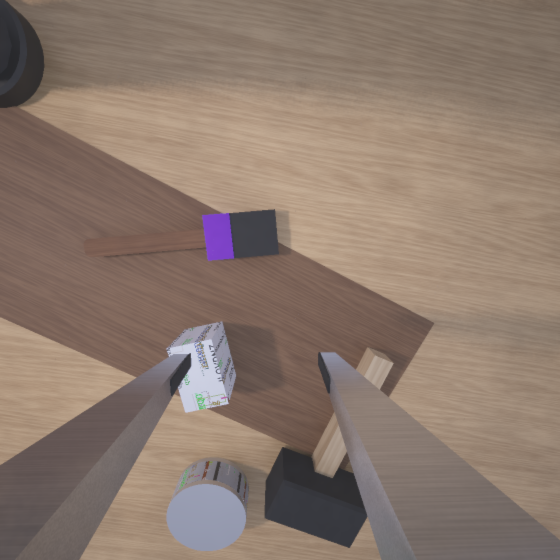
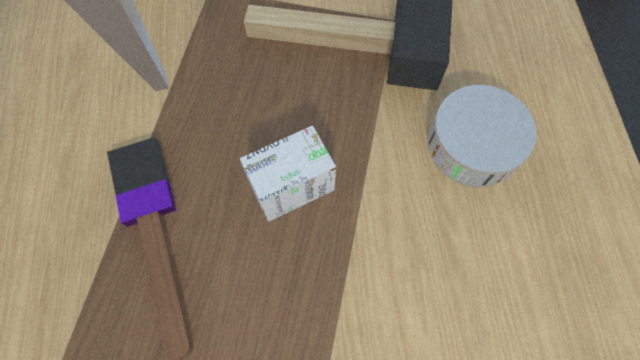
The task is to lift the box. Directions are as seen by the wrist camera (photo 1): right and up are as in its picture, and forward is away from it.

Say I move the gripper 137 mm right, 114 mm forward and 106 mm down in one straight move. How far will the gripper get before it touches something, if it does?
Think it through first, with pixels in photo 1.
Path of the gripper's tip: [255, 358] to [412, 436]
Height above the table: 151 mm to 58 mm
Nothing is in the way.
Answer: All the way

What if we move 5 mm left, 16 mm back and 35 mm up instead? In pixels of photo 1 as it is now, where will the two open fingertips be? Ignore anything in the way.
[169, 293] and [311, 292]

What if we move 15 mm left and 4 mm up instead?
[162, 352] and [289, 351]

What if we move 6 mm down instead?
[191, 370] and [318, 369]

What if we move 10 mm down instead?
[191, 378] and [318, 376]
